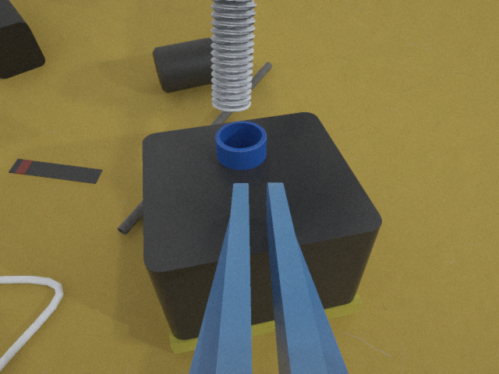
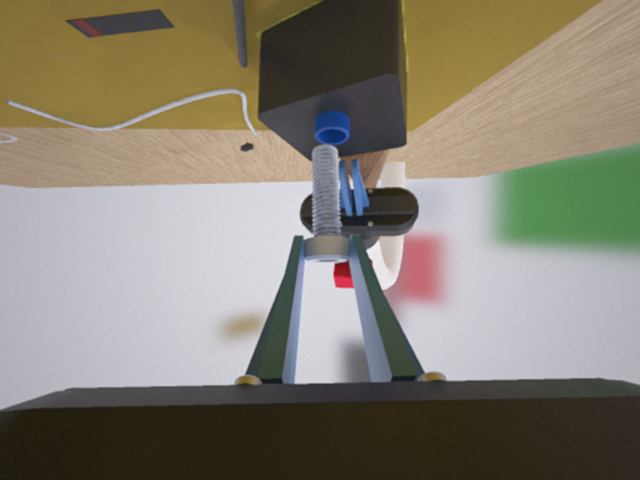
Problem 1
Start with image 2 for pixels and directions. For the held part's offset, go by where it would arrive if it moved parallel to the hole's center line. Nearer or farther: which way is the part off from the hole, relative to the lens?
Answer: Nearer
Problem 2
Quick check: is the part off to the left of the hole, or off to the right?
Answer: It's off to the left.
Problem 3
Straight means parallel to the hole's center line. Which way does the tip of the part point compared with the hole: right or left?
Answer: Left
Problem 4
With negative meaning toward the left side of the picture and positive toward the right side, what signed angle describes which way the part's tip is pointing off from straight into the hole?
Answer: -2°
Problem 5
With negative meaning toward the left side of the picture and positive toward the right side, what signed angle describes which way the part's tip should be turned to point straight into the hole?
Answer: +2°
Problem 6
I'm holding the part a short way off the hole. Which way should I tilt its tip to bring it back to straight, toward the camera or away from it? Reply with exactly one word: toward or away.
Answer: toward
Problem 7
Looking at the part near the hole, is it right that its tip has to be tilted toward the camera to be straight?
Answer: Yes
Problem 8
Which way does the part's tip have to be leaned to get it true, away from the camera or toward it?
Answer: Toward
